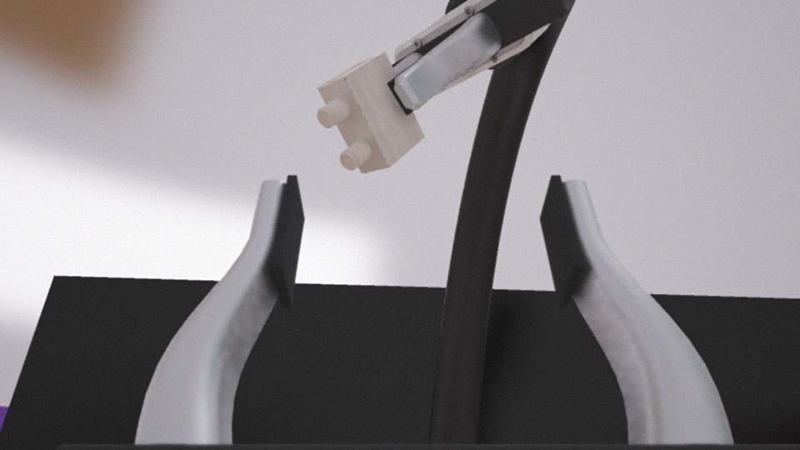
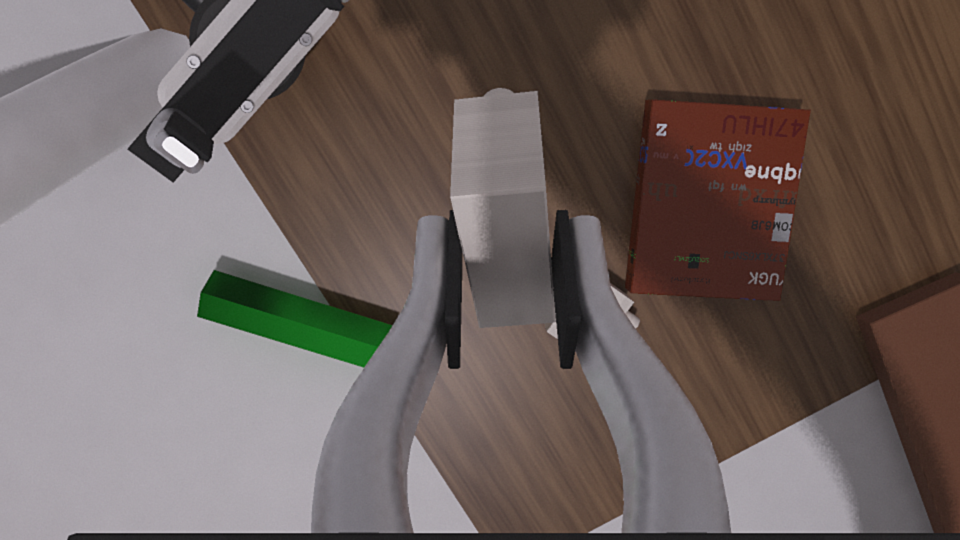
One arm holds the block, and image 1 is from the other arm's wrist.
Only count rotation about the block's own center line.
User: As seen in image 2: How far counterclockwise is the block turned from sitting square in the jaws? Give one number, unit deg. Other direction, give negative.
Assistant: +7.3
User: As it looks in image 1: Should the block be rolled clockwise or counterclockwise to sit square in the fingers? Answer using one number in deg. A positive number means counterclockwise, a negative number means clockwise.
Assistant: +7.3
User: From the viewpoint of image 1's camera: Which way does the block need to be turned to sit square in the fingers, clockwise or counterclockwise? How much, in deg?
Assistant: Counterclockwise, 7.3°
